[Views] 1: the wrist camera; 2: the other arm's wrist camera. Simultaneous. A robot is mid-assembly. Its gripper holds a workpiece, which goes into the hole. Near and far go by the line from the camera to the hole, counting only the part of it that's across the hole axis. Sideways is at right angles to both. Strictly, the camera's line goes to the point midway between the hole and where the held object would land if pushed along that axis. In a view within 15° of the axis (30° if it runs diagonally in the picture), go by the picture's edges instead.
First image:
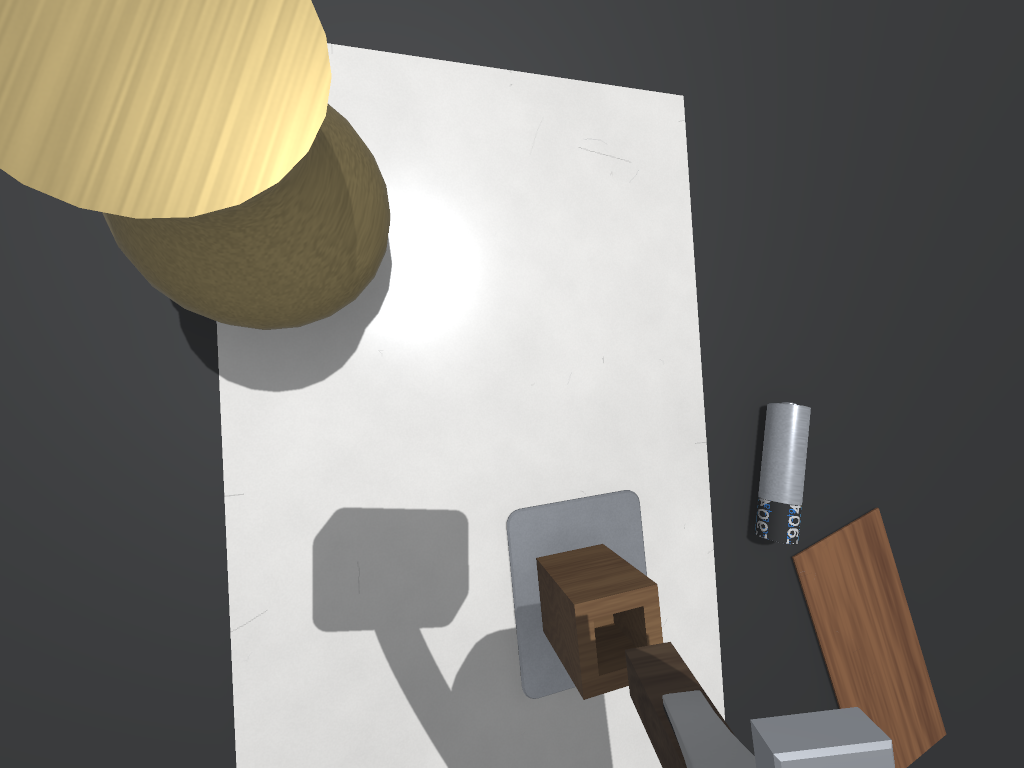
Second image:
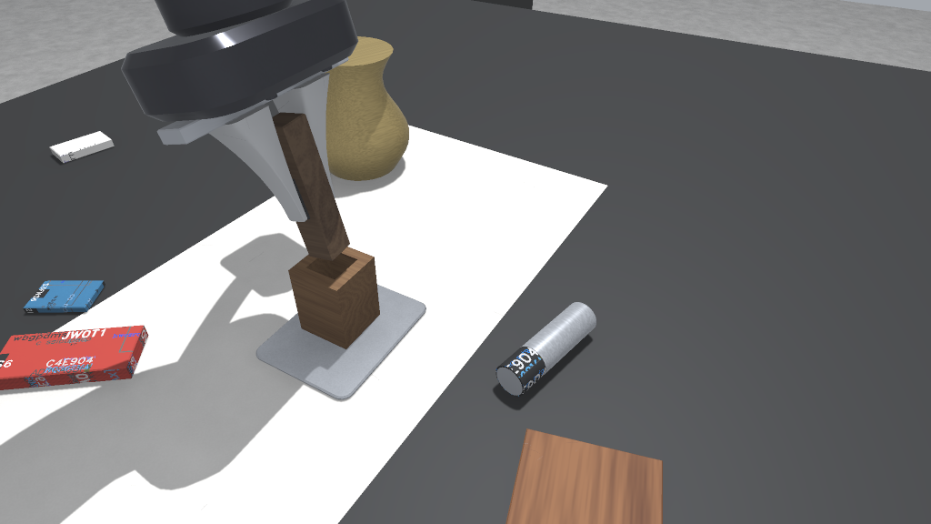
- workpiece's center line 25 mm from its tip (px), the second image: [314, 208]
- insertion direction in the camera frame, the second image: [-0.02, 0.78, 0.63]
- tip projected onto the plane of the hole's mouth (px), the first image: [630, 646]

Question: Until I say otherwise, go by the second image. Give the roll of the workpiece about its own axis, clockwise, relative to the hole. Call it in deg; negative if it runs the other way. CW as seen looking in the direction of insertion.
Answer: -1.6
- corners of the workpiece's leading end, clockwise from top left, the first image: [626, 650], [668, 642], [672, 683], [631, 691]
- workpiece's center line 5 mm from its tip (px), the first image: [655, 678]
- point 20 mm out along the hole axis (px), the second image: [326, 232]
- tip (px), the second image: [330, 251]
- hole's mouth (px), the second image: [332, 263]
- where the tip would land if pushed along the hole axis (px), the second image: [333, 268]
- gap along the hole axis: 11 mm
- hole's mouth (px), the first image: [621, 640]
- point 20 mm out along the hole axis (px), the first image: [655, 678]
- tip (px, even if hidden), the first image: [649, 667]
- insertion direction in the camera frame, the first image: [-0.26, 0.03, 0.96]

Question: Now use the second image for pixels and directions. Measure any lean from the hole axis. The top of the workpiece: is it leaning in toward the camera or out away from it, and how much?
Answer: Out away from the camera, 5.5 degrees

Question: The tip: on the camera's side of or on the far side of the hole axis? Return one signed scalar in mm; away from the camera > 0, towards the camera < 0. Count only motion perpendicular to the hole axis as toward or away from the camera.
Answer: -4

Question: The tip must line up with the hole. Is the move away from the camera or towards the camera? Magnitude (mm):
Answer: 4 mm away

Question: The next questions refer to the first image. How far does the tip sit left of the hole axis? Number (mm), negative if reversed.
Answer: -1

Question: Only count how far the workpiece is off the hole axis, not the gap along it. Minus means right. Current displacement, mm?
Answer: -1 mm
